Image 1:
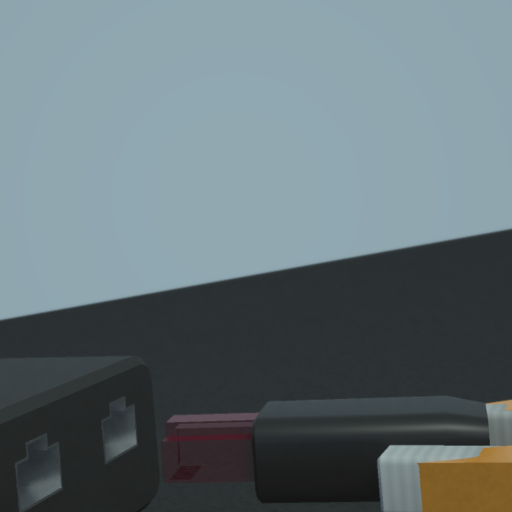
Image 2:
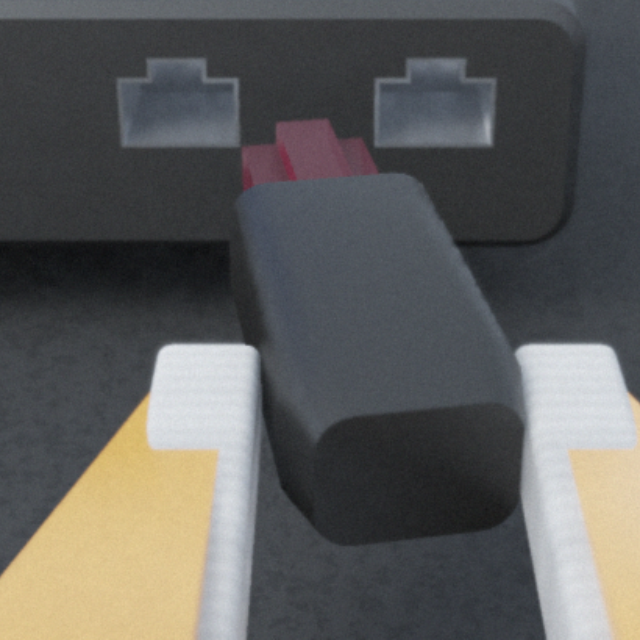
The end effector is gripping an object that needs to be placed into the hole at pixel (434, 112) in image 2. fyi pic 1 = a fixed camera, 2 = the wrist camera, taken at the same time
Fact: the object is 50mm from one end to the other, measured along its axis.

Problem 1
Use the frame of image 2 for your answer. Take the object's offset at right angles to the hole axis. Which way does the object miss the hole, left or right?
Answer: left
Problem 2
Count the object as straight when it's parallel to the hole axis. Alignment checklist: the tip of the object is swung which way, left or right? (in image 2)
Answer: left
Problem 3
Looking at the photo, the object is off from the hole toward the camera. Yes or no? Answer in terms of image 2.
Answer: Yes
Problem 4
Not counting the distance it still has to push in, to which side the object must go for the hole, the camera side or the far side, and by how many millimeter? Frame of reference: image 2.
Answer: To the far side, 1.2 mm.
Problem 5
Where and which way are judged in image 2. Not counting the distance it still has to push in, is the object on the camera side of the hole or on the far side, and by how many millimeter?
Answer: On the camera side, 1.2 mm.
